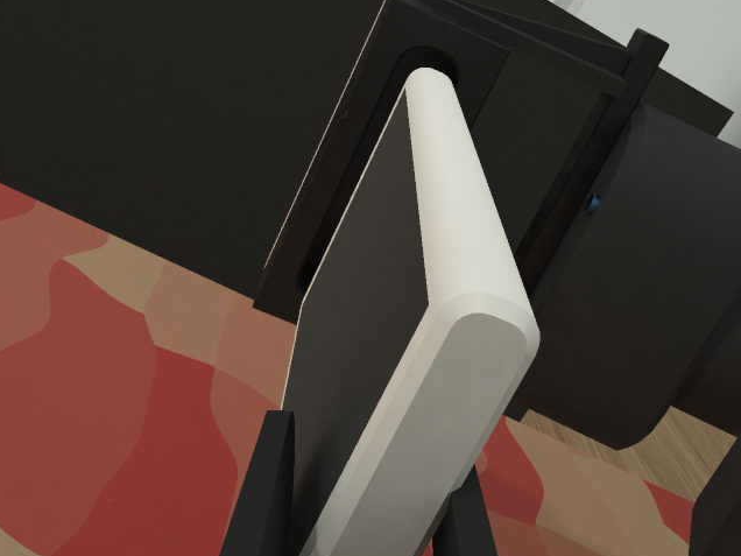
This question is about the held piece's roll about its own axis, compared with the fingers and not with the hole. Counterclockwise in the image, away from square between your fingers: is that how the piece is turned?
No
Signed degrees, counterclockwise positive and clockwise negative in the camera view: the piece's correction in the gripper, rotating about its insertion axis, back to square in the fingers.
22°
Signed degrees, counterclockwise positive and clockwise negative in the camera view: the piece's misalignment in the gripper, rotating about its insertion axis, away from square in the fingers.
-22°
